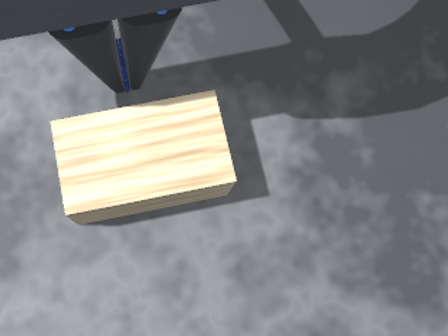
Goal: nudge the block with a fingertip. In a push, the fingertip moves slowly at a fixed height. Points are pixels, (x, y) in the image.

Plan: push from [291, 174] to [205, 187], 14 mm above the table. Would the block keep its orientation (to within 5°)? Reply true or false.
false
